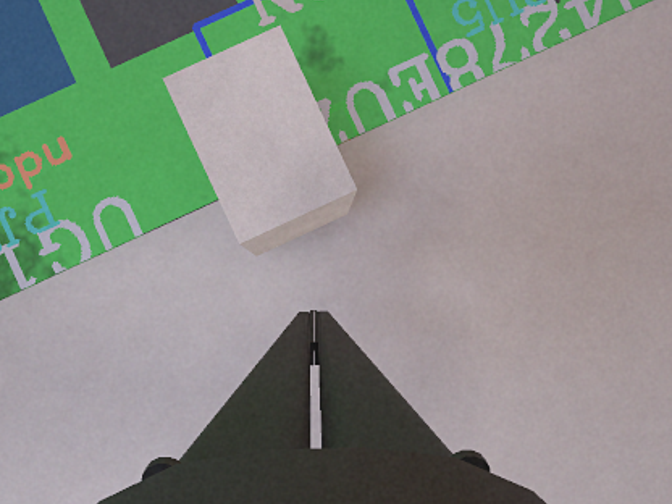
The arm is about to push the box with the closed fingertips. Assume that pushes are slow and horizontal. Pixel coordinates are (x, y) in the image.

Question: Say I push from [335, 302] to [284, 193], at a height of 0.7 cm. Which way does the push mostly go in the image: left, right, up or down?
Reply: up

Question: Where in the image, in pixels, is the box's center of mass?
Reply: [266, 155]

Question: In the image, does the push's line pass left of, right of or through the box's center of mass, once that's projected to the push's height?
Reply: Through it

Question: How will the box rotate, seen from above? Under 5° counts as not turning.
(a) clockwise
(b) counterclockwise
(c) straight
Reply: c
